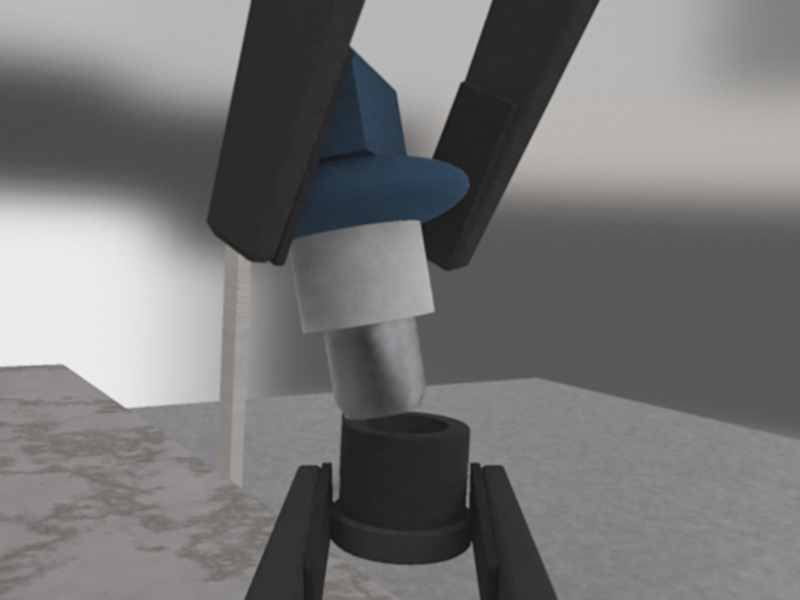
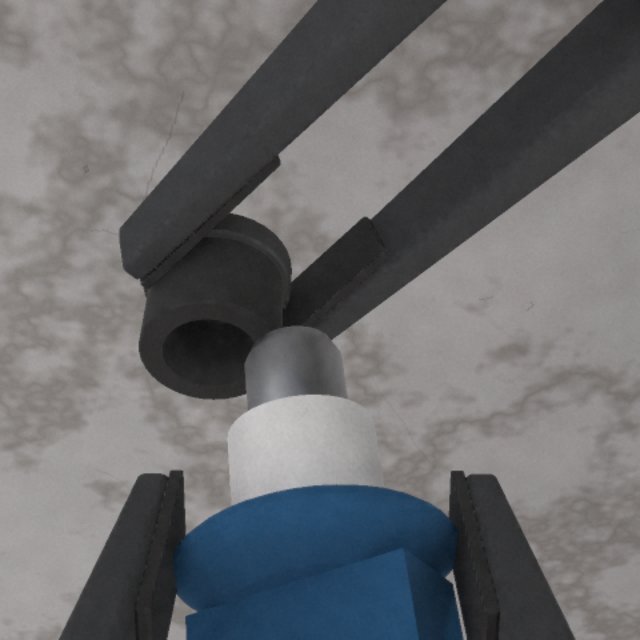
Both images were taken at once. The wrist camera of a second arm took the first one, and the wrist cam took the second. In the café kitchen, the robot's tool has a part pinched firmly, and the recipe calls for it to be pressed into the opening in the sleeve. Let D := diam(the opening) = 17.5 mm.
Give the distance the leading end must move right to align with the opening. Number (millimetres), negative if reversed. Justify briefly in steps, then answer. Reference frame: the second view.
Leading end at (291, 348), opening at (209, 353)
Gap along the axis ≈ 5.6 mm
Pushed straight in, it lands at (292, 326)
Its miss has a component of 80.5 px right
Scale that way ≈ 5.51 px/mm
Offset = 80.5 / 5.51 = 14.6 mm
Answer: -14.6
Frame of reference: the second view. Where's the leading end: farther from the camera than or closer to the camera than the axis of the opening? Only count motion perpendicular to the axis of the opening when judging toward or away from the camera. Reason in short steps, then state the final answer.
The second view: leading end at (291, 348), opening at (209, 353)
The first view: leading end at (383, 410), opening at (406, 423)
Let g be the gap along the axis, d the offset away from the second view's camera, and s the offset to the right in the second view
s ≈ 14.6 mm
In the second view it looks -2.2 mm out along the axis: 0.73 g + 0.69 d - 0.04 s = -2.2
In the first view it looks 2.0 mm out along the axis: 0.98 g + 0.15 d - 0.15 s = 2.0
Solving: g = 5.5 mm, d = -8.2 mm
Answer: Closer
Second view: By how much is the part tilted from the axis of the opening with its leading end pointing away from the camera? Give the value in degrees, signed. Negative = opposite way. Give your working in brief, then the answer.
If it were straight, the part would be seen about 46° from end-on
It's seen about 57° from end-on
Its tail end leans 57 - 46 = 11° farther from the camera, so its leading end points closer to the camera
Answer: -11
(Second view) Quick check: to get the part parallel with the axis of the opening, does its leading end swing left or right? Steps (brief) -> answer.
Leading end at (291, 348)
30 mm back along its center line: (309, 508)
If it were straight, that would be at (288, 489)
The difference has a component of 23.7 px right
At about 6.41 px/mm, that's 23.7 / 6.41 = 3.7 mm
Its tail end leans asin(3.7 / 30) = 7° that way, so its leading end points left
Answer: Right
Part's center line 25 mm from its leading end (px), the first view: (361, 276)
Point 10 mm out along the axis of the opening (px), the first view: (409, 374)
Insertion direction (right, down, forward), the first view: [-0.06, 1.00, 0.05]
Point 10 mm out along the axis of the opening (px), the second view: (205, 394)
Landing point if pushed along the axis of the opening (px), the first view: (381, 440)
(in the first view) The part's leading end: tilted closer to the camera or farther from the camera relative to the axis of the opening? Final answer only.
Closer
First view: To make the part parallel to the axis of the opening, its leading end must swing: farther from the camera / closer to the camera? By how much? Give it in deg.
3° farther
